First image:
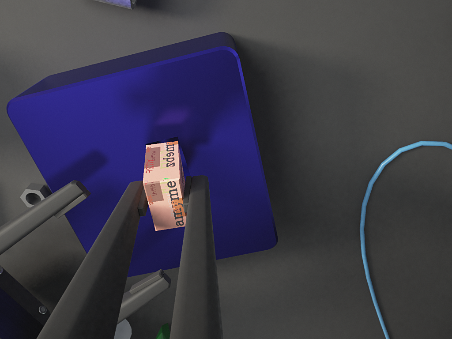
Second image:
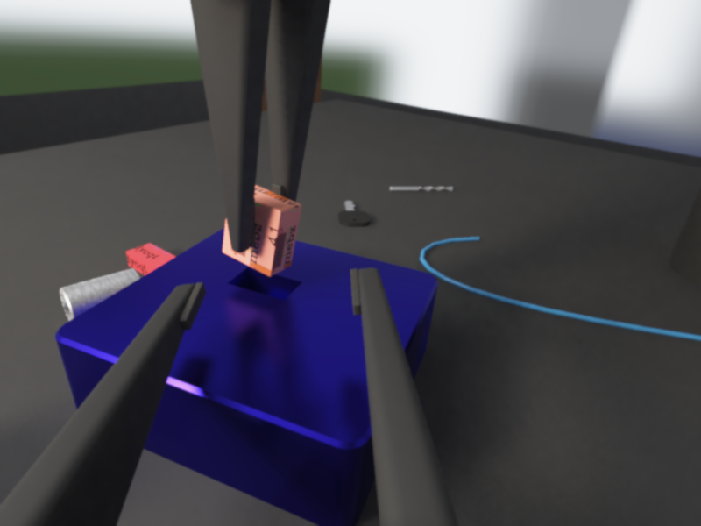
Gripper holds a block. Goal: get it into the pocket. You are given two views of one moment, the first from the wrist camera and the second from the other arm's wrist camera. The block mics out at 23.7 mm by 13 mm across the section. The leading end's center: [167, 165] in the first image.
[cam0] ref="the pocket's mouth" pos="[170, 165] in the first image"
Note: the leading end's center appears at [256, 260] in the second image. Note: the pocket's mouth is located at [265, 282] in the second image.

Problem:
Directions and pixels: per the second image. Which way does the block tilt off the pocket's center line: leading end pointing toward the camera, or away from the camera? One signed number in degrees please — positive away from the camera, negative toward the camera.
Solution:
0
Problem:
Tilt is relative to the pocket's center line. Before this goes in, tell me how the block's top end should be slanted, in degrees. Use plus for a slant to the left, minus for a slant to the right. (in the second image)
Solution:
+9°
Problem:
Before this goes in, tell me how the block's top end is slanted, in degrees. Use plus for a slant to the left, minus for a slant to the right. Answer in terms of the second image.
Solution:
-9°
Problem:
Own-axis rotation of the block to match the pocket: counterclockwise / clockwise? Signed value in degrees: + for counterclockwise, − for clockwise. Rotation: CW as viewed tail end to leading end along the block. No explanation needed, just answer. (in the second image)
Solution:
8
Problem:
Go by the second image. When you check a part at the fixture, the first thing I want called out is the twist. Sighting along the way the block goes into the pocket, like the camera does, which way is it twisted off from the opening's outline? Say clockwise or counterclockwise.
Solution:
clockwise
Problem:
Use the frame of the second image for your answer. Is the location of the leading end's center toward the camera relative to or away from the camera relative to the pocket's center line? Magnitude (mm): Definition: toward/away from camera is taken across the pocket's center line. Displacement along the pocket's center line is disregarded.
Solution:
away, 3.0 mm
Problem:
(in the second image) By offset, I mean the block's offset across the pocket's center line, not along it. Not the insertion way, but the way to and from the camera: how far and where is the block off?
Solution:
3.0 mm too far from the camera
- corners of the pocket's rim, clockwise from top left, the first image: [145, 144], [177, 136], [193, 184], [163, 191]
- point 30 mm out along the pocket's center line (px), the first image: [161, 202]
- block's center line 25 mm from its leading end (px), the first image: [167, 203]
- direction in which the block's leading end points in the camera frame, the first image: [-0.14, -0.57, 0.81]
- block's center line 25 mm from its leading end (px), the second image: [265, 200]
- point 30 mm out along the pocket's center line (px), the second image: [263, 212]
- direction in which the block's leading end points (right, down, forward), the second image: [-0.22, 0.87, 0.44]
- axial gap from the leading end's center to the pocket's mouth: 8.7 mm
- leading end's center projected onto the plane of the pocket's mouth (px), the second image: [257, 279]
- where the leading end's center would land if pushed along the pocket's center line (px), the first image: [169, 156]
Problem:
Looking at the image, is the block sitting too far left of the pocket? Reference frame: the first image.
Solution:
Yes
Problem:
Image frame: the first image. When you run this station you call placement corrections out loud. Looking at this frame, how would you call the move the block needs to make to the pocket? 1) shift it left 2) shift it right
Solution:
2
